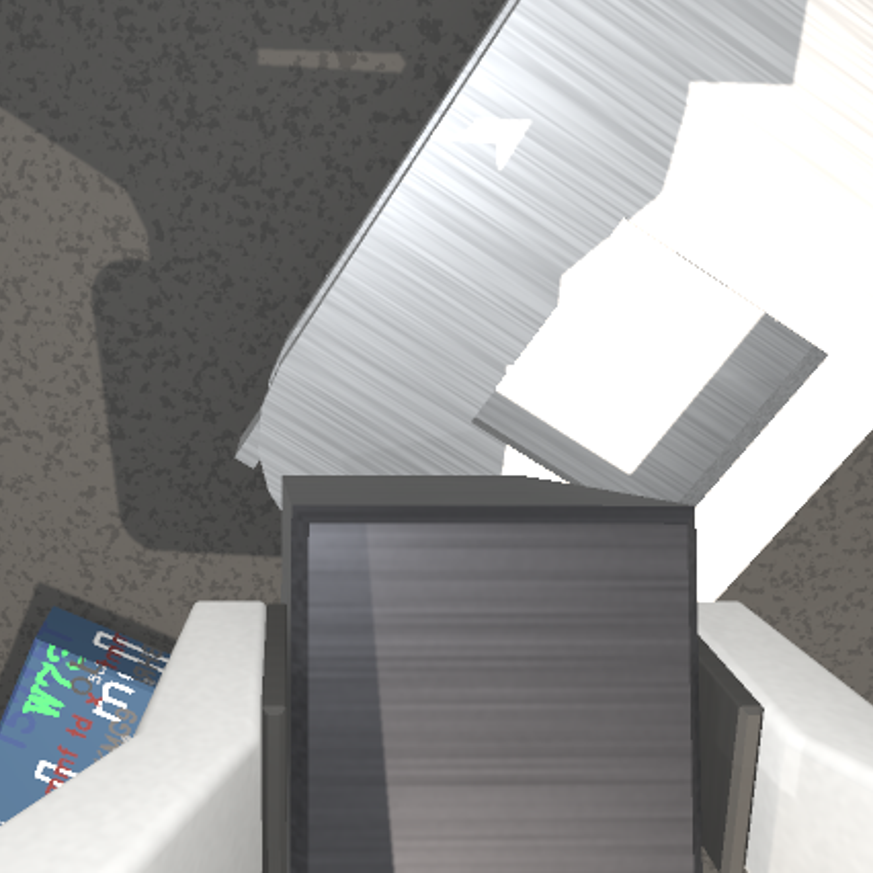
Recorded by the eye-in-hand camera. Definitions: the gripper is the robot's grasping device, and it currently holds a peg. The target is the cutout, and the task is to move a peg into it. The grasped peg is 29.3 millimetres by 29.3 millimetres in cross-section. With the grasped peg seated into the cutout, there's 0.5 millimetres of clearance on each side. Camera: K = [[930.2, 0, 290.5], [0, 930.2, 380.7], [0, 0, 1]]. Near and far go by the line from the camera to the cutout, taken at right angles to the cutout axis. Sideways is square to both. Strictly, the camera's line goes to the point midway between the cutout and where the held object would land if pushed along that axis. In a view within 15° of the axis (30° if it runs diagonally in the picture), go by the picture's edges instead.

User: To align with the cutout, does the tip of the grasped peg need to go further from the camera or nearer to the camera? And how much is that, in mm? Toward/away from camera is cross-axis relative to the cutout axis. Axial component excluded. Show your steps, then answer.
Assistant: Tip at (403, 597), cutout at (645, 389)
Gap along the axis ≈ 12.1 mm
Pushed straight in, it lands at (398, 548)
Its miss has a component of 64.6 px further from the camera
Scale that way ≈ 7.2 px/mm
Offset = 64.6 / 7.2 = 9.0 mm
Answer: nearer, 9.0 mm

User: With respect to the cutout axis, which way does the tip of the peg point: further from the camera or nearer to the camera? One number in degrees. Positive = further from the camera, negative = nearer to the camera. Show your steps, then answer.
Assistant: Tip at (403, 597)
30 mm back along its center line: (453, 659)
If it were straight, that would be at (419, 777)
The difference has a component of 86.3 px nearer to the camera
At about 9.75 px/mm, that's 86.3 / 9.75 = 8.9 mm
Its back end leans asin(8.9 / 30) = 17° that way, so its tip points further from the camera
Answer: 17

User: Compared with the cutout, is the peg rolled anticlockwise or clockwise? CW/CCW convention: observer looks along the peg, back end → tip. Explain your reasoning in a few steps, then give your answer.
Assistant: Across its tip, its midline runs from (291, 597) to (515, 597)
Matched to the cutout, that would run from (308, 537) to (498, 658)
So it's rolled about 32° anticlockwise
Answer: anticlockwise

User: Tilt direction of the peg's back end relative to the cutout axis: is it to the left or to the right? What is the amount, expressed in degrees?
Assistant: right, 13 degrees
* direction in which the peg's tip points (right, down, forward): [-0.03, 0.05, 1.00]
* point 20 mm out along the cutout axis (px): (703, 452)
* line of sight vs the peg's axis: 13 degrees
